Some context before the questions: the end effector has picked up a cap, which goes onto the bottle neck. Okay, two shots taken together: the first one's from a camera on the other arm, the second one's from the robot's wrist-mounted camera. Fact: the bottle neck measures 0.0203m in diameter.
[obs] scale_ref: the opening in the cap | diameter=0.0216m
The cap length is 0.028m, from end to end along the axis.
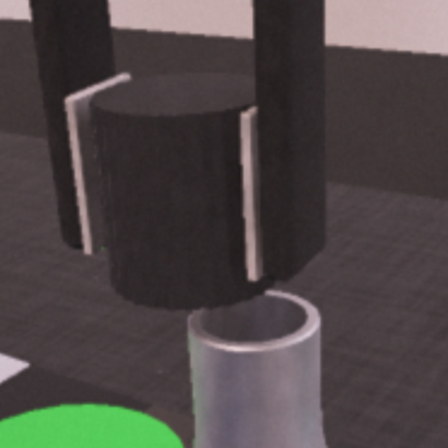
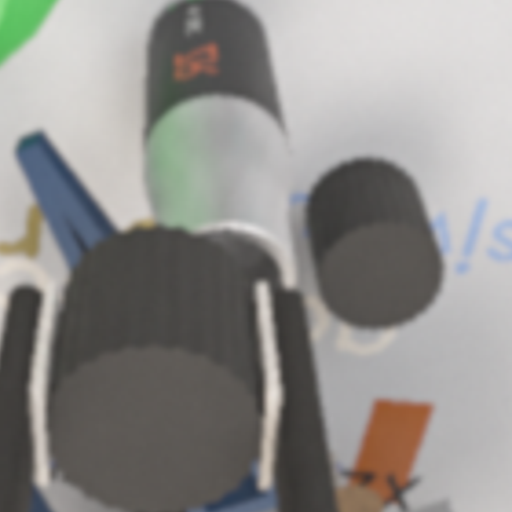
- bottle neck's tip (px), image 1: (253, 317)
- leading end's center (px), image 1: (196, 274)
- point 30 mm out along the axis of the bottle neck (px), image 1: (245, 122)
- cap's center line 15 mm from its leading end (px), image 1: (189, 180)
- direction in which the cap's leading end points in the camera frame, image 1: [0.04, 0.89, 0.46]
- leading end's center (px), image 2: (157, 306)
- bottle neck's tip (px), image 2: (225, 286)
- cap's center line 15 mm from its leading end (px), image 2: (155, 371)
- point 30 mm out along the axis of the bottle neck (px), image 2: (235, 422)
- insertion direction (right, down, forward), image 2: [0.01, -0.46, 0.89]
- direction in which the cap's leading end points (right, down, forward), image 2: [0.03, -0.44, 0.90]
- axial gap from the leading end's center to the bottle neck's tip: 5 mm
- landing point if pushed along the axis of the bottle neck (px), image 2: (157, 284)
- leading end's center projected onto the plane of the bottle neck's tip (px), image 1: (199, 306)
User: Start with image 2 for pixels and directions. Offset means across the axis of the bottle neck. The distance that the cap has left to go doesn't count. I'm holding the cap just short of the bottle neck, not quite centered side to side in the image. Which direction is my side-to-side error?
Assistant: Leftward.
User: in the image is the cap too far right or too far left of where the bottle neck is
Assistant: too far left
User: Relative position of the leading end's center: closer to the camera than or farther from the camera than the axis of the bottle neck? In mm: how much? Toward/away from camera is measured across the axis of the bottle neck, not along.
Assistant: 1 mm closer
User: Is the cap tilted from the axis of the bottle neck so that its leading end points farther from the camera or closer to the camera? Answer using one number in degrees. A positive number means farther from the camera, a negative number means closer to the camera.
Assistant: 1
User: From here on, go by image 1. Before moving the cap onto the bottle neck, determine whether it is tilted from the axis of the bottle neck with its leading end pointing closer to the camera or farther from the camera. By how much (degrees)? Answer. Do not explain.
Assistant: 1° closer
